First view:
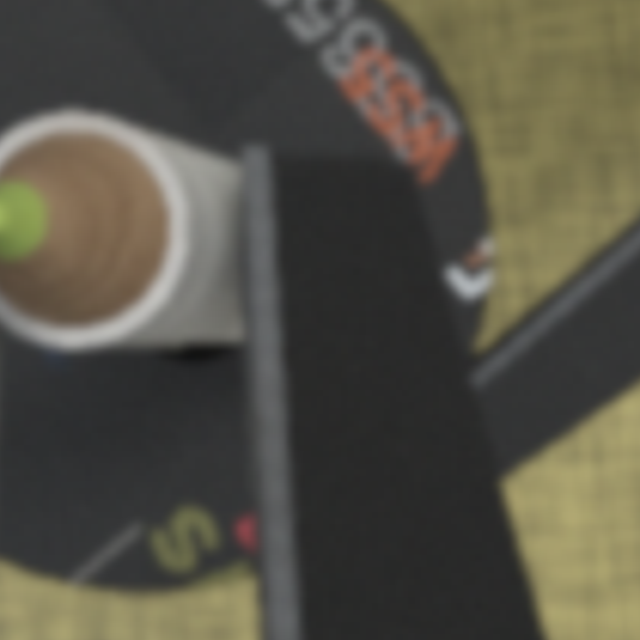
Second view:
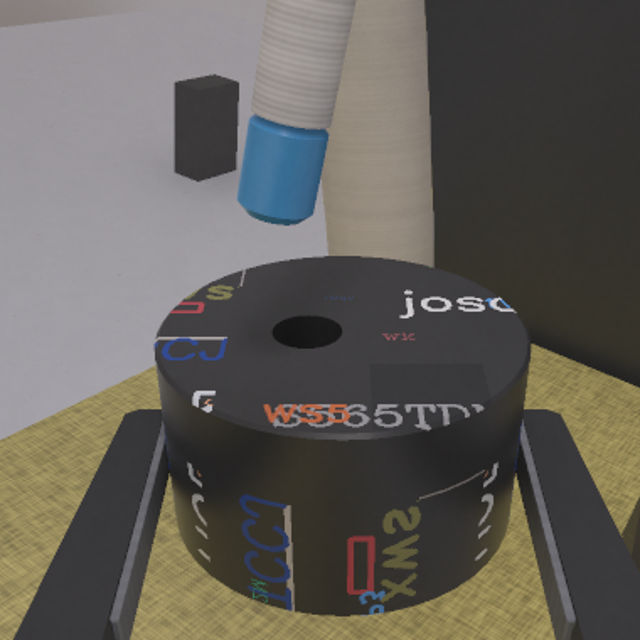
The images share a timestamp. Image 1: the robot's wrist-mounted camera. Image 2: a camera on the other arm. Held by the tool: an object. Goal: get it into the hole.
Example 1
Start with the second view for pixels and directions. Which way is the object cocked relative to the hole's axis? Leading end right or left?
Left
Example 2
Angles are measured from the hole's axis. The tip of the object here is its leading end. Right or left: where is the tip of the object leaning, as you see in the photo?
left
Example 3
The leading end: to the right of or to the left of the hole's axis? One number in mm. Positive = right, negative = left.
-3.2
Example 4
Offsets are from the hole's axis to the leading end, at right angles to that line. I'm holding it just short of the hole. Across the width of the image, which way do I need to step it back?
To the right.
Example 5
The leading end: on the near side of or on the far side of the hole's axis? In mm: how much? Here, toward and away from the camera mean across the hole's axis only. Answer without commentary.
Near side, 8.6 mm
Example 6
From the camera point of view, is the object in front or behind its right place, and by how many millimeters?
In front, 8.6 mm
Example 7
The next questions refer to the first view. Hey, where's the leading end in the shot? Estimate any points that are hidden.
(344, 271)
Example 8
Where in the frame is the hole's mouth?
(193, 297)
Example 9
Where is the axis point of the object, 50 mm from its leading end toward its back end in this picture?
(219, 252)
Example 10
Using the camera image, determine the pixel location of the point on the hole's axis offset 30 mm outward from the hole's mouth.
(205, 361)
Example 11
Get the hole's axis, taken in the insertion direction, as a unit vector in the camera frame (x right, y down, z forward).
[-0.02, -0.07, 1.00]
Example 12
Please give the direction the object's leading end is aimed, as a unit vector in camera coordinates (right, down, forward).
[0.15, 0.05, 0.99]
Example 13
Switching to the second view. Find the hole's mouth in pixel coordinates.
(307, 331)
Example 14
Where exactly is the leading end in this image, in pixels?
(273, 214)
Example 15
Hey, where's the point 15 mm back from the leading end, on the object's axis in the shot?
(301, 57)
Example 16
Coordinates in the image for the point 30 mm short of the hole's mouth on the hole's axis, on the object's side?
(300, 66)
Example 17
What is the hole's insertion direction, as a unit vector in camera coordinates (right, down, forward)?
[0.00, 0.84, 0.55]
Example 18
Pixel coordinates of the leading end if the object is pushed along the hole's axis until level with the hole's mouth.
(280, 369)
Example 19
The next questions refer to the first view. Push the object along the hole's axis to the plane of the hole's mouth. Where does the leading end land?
(325, 241)
